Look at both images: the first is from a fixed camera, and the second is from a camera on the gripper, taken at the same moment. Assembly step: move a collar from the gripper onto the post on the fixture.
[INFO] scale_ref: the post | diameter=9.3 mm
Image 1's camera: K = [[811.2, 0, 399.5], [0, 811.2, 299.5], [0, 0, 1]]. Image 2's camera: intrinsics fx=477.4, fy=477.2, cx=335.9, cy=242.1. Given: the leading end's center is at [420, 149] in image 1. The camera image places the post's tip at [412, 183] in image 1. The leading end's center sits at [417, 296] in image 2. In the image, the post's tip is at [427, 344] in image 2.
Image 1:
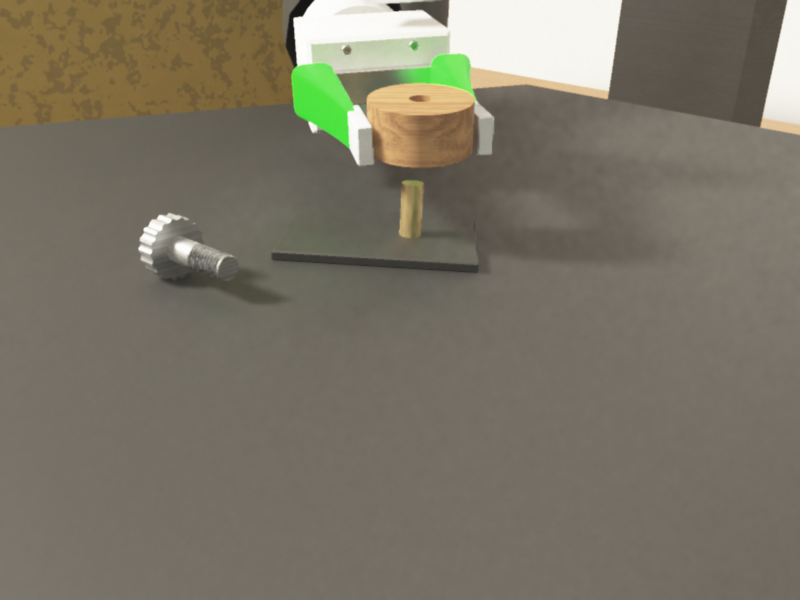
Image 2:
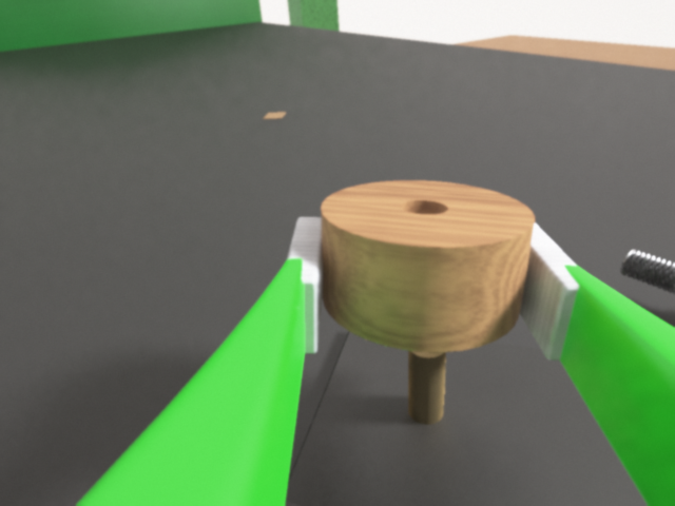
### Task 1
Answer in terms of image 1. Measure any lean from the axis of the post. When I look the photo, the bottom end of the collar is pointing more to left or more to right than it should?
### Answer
right
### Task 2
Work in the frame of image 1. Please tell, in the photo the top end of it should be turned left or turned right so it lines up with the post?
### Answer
right
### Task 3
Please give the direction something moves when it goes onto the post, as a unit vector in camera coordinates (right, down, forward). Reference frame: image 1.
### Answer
[-0.04, 0.92, 0.39]
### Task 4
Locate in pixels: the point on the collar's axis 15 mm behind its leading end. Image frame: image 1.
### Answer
[420, 114]
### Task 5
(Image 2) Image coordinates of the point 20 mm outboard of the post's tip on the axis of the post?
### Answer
[428, 275]
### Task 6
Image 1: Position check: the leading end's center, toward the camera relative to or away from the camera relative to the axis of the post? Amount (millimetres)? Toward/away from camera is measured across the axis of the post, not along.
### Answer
0.7 mm away
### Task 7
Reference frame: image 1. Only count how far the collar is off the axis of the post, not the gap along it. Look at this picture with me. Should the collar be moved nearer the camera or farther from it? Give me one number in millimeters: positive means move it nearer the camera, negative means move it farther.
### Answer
+0.7 mm
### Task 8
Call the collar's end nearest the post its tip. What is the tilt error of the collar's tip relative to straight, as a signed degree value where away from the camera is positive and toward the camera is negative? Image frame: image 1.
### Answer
+8°
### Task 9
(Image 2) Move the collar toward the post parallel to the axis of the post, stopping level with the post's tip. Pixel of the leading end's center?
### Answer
[417, 345]
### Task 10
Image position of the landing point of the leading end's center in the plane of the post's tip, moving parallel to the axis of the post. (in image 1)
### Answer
[418, 182]
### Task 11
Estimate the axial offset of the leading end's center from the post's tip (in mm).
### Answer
14.5
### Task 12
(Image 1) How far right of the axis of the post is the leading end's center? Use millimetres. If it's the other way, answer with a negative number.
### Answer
2.3
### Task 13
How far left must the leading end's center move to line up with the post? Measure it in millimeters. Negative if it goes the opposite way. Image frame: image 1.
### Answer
2.3
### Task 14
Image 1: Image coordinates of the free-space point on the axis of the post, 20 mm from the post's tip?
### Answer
[415, 136]
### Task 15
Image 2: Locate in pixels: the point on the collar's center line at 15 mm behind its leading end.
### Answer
[422, 236]
